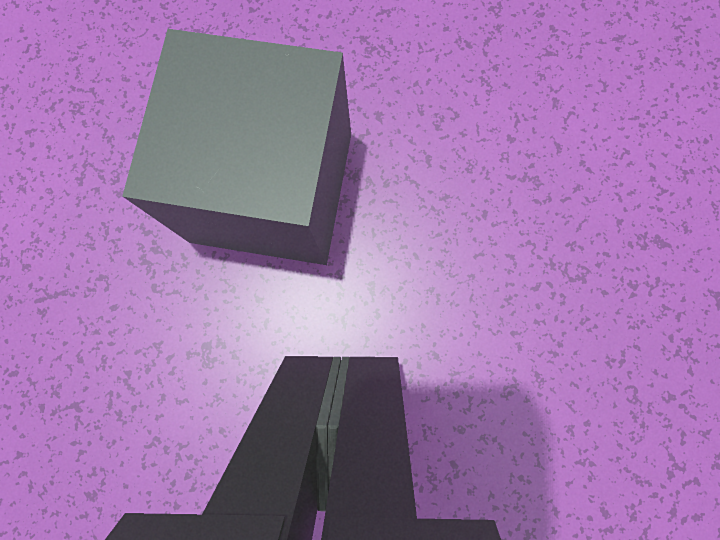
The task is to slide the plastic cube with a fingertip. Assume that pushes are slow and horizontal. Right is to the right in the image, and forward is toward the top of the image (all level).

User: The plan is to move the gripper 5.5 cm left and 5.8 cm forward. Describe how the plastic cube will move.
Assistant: It slides, and turns clockwise by about 20° (seen from above).
